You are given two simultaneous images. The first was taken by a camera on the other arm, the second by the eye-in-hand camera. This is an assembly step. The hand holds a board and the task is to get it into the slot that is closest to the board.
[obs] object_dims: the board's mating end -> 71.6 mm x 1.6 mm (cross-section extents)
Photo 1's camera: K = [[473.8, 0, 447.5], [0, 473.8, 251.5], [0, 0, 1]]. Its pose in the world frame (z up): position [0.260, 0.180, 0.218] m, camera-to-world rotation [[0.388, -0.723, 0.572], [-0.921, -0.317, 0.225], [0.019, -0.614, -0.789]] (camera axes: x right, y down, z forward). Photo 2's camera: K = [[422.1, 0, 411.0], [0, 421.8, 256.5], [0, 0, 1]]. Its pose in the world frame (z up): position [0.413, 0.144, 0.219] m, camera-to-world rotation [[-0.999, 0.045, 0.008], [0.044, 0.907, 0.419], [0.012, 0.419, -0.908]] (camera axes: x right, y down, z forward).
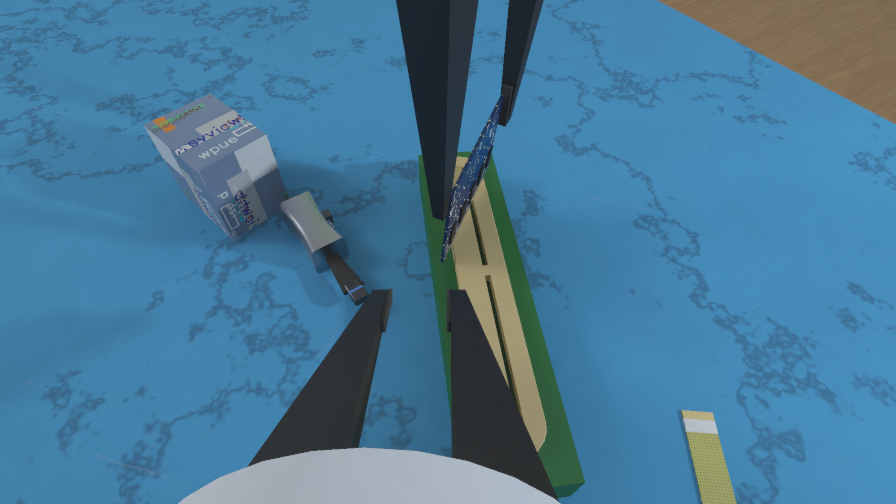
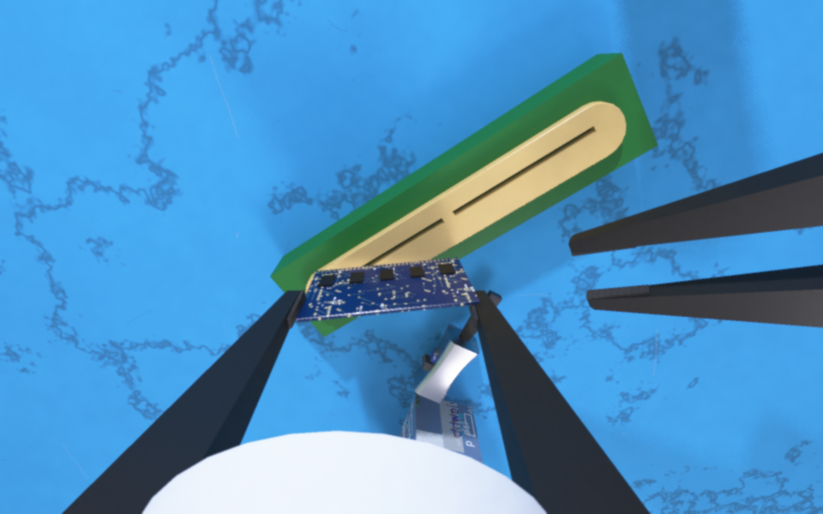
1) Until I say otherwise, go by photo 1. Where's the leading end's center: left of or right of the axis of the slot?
left

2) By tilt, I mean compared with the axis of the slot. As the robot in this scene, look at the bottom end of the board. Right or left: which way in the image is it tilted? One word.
left

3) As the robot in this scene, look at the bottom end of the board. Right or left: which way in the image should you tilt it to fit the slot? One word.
right

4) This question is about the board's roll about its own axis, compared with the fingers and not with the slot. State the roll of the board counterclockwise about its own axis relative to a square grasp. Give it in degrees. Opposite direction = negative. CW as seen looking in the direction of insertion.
5

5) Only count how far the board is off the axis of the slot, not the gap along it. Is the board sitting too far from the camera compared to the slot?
No

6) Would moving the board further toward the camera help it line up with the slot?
No

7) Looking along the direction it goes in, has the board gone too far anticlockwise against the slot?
No

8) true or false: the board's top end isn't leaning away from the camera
true

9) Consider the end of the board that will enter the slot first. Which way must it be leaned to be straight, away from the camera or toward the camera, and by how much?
Toward the camera, 5°
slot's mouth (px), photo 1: [473, 212]
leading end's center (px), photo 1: [465, 211]
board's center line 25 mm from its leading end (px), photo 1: [471, 180]
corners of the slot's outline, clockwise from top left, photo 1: [461, 167], [466, 167], [488, 264], [482, 265]
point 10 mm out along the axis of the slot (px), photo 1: [474, 199]
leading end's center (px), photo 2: [387, 265]
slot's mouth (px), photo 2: [381, 257]
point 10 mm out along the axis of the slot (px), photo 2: [380, 266]
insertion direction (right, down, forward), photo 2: [-0.01, -0.42, 0.91]
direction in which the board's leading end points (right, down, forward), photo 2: [-0.06, -0.33, 0.94]
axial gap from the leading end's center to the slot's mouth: 2.2 mm
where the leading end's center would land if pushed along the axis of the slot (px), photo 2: [387, 263]
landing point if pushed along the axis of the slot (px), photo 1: [465, 213]
